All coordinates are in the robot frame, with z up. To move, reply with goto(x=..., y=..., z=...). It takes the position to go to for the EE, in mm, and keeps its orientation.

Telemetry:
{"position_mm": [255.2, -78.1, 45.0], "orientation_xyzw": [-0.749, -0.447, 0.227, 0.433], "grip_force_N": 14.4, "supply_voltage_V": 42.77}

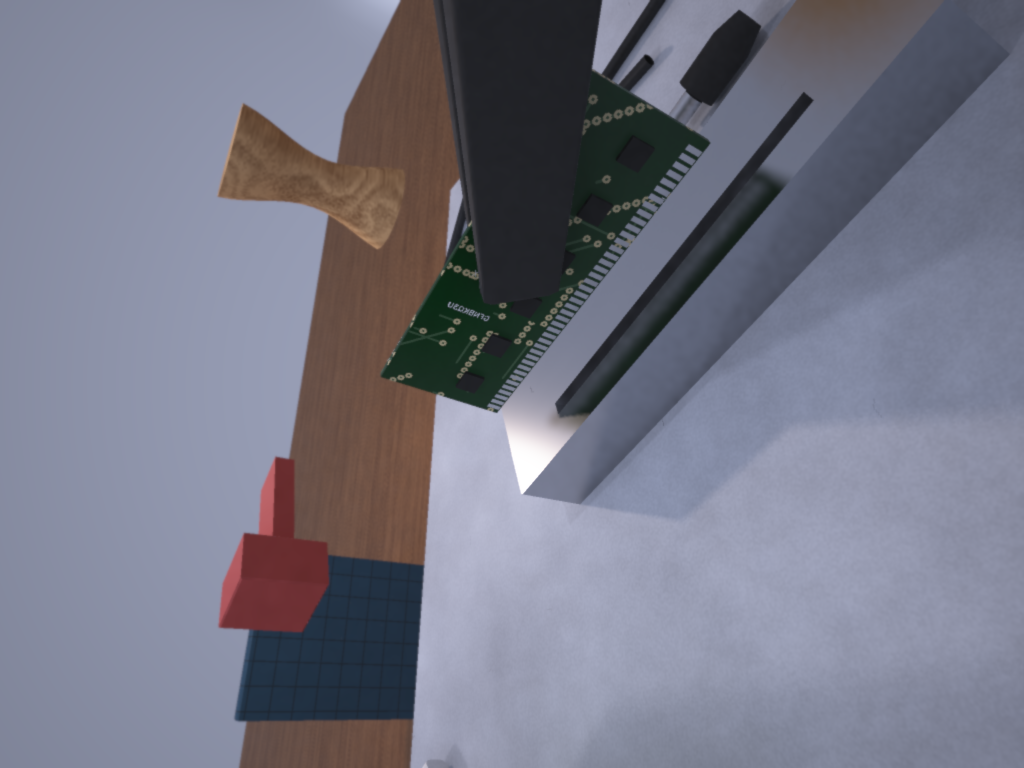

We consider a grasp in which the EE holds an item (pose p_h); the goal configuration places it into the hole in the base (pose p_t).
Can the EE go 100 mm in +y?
goto(x=255.2, y=21.9, z=45.0)
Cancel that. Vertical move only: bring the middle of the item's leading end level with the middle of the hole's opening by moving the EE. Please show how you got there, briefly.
Now at [255.2, -78.1, 45.0]
Move by [0.0, 0.0, -7.9]
x: 255.2 + 0.0 = 255.2
y: -78.1 + 0.0 = -78.1
z: 45.0 - 7.9 = 37.1
=> goto(x=255.2, y=-78.1, z=37.1)
